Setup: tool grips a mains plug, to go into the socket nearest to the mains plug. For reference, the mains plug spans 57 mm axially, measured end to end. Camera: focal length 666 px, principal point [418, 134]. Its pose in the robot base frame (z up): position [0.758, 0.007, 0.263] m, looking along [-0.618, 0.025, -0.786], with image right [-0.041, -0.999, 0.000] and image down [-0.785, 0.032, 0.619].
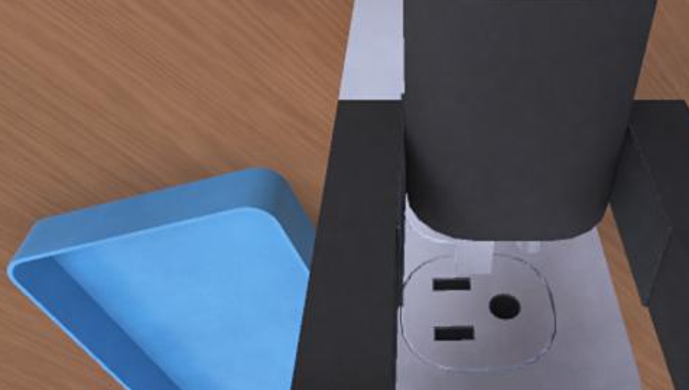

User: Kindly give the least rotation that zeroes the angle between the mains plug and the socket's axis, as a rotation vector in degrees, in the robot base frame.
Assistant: [0, 0, 2]

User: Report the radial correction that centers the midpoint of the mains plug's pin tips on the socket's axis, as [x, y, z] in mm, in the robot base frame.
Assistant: [0.0, 3.4, -3.3]

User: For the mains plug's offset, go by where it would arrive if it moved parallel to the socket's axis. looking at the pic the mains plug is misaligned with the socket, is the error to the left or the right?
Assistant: to the right

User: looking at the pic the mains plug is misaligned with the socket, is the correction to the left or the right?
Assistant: to the left

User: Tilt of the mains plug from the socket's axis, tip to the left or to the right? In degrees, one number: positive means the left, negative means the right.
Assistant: 2

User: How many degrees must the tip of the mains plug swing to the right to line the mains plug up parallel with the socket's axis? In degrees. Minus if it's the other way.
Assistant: 2

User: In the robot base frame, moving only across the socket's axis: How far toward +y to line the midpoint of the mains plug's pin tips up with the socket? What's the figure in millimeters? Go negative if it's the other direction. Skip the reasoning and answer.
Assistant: 3.4

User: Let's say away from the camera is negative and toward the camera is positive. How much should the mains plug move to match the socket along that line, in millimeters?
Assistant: -2.9 mm
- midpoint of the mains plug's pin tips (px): [497, 245]
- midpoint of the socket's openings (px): [476, 307]
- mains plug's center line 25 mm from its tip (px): [509, 141]
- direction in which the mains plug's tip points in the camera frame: [0.00, 0.79, 0.62]
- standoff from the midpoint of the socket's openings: 22.7 mm
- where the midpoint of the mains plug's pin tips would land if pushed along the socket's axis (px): [494, 319]
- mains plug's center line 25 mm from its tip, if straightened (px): [502, 141]
